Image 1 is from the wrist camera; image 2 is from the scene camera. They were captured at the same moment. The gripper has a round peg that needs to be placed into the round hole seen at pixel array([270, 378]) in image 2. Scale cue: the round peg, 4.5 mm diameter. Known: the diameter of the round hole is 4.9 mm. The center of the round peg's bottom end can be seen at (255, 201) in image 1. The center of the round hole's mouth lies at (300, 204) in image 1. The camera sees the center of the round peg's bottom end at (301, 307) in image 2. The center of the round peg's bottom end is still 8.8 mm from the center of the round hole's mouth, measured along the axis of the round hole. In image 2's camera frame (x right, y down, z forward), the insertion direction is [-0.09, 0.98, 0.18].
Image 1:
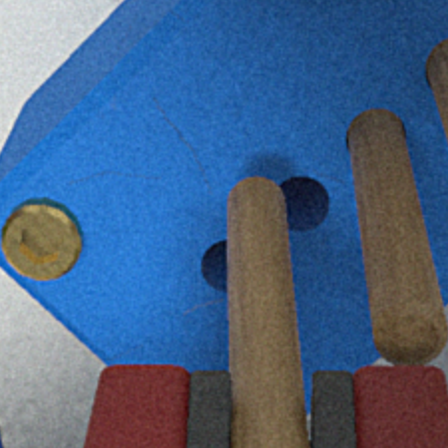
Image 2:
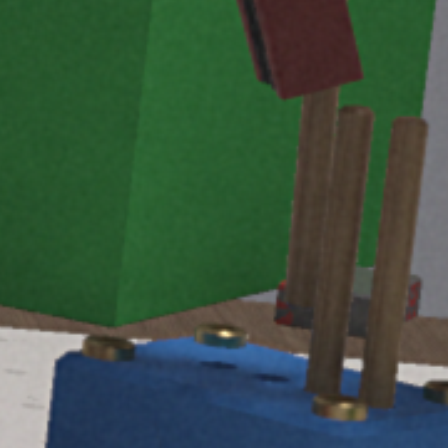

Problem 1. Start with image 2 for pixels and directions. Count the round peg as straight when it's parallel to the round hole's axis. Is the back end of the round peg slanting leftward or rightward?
It slants leftward.
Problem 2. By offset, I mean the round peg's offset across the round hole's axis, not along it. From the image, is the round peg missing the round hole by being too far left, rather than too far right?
No
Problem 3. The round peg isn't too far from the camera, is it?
Yes, it is.
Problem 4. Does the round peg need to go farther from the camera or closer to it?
Closer to the camera, by 4.3 mm.
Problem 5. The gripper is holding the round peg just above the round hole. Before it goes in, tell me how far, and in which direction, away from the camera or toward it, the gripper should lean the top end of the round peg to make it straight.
2 degrees, away from the camera
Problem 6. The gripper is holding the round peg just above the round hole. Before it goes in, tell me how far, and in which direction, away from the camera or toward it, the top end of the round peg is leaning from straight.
2 degrees, toward the camera
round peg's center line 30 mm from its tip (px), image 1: (267, 403)
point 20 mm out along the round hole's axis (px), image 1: (304, 307)
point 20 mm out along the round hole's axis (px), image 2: (288, 223)
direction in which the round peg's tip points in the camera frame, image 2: [-0.05, 0.98, 0.21]
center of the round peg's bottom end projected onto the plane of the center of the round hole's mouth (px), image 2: (293, 374)
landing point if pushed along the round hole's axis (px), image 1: (256, 162)
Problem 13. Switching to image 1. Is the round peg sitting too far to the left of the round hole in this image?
Yes
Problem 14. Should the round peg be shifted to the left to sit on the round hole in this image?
No
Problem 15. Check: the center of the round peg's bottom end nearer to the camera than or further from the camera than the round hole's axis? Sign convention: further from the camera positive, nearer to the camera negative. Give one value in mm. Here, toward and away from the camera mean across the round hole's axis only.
-3.6
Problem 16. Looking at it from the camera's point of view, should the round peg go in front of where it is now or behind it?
behind
